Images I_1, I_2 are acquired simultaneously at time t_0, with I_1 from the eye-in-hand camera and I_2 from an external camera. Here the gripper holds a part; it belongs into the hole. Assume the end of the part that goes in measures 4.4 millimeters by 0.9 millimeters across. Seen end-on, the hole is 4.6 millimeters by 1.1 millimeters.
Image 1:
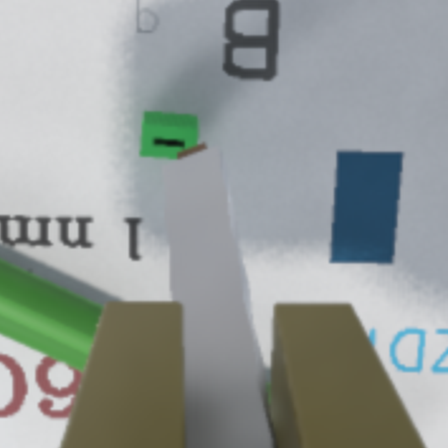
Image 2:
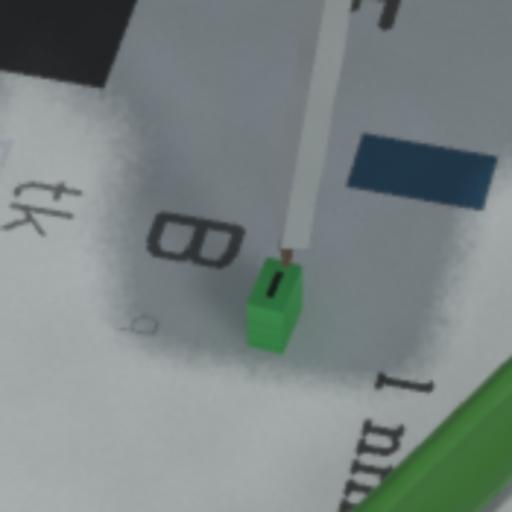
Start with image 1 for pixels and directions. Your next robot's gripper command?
Swing the part's back end 2 deg to the left and 7 deg toward the viewer, pivoting on its tip. Twist it 27 deg clockwise, as seen from its back end. Shift the part 0.33 cm to the left and 0.05 cm toward the viewer. Then slide it straight in.
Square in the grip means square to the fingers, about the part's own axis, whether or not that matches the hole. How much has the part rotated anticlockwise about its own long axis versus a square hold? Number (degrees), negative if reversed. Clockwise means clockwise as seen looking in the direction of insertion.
21
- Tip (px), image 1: [192, 149]
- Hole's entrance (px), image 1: [169, 142]
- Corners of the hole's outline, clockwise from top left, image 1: [153, 137], [185, 140], [184, 147], [153, 145]
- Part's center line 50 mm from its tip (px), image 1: [215, 335]
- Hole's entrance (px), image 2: [274, 284]
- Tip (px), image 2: [284, 255]
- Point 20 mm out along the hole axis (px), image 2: [273, 174]
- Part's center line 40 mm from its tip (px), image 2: [324, 27]
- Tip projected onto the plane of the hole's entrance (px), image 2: [284, 266]
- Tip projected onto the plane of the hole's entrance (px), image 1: [191, 145]
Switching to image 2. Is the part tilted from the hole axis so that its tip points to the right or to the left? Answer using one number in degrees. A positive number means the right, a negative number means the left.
-7
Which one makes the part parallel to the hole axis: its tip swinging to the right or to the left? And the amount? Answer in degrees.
Right, 7 deg
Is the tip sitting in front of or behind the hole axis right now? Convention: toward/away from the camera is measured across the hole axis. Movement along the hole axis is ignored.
Behind
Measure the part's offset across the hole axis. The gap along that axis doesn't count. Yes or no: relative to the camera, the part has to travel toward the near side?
Yes
